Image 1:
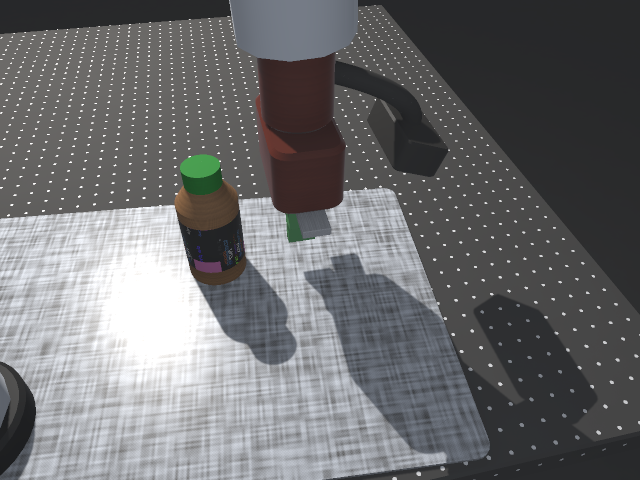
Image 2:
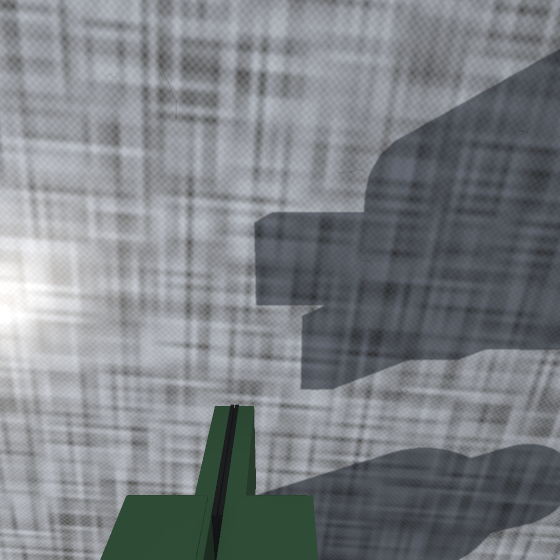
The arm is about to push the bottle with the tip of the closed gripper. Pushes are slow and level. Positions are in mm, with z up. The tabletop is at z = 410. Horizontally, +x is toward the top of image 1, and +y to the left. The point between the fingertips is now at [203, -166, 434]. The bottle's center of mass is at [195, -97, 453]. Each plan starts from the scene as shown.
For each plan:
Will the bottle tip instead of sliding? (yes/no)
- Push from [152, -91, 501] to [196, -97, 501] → yes
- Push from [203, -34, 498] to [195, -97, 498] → yes
